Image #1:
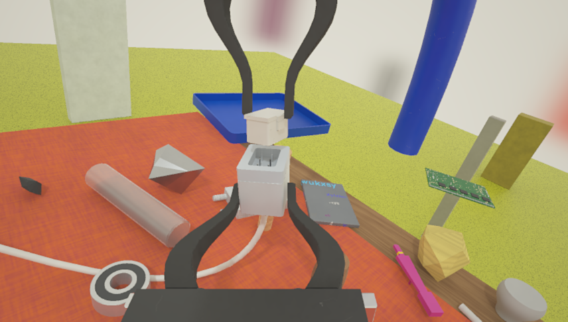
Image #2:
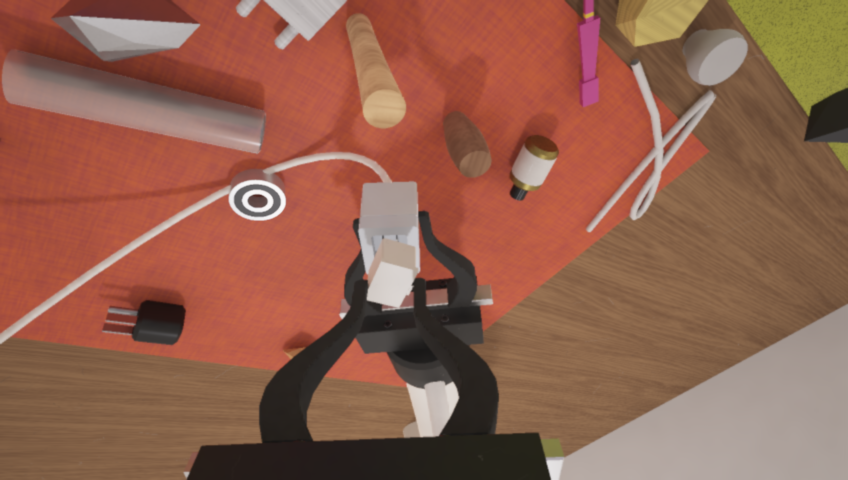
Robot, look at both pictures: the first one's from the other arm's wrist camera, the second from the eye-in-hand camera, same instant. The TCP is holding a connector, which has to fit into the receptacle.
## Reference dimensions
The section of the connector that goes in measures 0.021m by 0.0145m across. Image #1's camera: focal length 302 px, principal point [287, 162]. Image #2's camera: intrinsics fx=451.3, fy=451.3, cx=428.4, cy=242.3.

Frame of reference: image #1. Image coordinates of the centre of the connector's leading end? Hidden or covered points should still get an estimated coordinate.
[267, 139]

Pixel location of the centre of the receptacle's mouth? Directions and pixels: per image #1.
[264, 156]

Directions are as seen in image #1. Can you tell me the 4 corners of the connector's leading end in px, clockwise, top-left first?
[246, 142], [267, 133], [288, 137], [268, 146]

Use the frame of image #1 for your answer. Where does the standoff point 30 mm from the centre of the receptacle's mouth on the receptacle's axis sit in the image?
[263, 104]

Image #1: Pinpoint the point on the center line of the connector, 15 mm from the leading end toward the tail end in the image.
[267, 112]

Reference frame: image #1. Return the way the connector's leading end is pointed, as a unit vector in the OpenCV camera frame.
[-0.02, 0.93, 0.36]

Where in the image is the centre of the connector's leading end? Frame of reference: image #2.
[391, 259]

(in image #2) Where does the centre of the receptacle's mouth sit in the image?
[390, 252]

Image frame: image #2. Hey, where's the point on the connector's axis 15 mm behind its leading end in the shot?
[390, 285]

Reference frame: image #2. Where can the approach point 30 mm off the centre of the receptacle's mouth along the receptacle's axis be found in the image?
[389, 309]

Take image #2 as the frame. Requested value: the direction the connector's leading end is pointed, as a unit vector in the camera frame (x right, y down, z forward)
[-0.03, -0.66, 0.75]

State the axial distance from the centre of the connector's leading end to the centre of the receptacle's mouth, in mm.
8 mm

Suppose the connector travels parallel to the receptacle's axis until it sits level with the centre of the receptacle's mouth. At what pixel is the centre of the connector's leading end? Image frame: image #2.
[392, 244]

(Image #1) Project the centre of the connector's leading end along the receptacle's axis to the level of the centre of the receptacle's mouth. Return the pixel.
[268, 153]

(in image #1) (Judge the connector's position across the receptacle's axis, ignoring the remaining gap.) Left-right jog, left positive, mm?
2 mm

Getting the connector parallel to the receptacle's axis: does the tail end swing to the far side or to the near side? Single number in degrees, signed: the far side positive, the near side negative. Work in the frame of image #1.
-7

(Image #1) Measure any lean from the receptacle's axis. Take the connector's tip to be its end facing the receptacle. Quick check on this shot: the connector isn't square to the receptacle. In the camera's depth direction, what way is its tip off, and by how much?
Toward the camera, 7°

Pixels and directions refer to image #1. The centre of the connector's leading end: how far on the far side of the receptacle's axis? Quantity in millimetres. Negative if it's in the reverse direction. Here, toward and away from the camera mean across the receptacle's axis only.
+5

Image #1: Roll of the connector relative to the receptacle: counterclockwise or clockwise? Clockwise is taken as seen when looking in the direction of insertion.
clockwise

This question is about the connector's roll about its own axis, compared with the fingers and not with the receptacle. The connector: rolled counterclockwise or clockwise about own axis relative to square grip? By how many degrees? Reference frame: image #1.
clockwise, 23°
